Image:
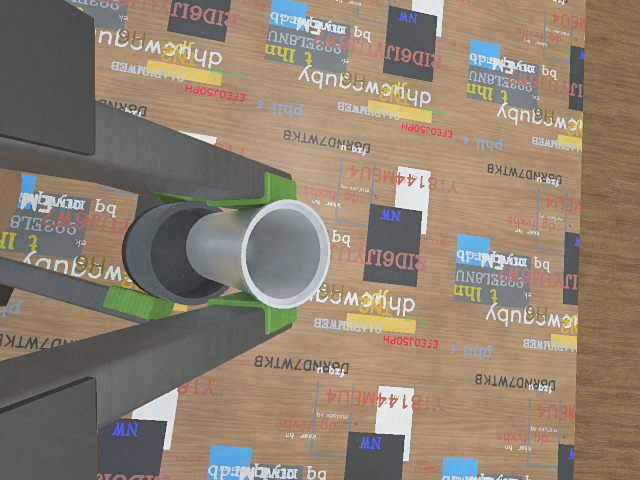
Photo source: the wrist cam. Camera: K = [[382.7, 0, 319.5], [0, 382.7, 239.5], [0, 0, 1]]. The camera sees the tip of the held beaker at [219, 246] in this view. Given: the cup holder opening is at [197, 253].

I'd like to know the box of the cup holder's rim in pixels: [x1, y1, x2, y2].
[150, 207, 237, 298]

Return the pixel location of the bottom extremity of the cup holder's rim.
[193, 298]

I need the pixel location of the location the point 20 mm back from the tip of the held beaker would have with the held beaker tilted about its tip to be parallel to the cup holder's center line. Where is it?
[246, 247]

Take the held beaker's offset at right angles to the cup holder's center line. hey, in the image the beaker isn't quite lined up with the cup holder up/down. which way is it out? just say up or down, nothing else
up

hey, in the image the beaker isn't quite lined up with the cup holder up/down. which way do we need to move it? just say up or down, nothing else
down

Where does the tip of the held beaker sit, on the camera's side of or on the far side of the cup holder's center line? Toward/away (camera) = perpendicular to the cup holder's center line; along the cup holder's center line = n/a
far side

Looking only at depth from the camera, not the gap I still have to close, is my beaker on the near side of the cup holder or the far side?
It's on the far side.

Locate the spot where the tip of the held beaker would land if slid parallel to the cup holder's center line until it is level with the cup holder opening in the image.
[204, 245]

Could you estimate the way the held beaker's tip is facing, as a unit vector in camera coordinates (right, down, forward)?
[-0.65, -0.04, 0.76]

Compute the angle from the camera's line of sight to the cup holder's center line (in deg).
25

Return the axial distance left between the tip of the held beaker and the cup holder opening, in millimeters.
12.5

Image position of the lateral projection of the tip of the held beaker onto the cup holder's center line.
[212, 254]

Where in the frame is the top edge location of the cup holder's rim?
[201, 208]

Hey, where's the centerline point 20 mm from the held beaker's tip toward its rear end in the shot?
[244, 249]

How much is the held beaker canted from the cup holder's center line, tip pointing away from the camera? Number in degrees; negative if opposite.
2

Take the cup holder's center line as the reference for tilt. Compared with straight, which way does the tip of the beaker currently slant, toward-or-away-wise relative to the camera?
Away from the camera

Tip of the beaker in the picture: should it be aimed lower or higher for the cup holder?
lower

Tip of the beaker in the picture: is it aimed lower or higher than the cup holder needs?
higher
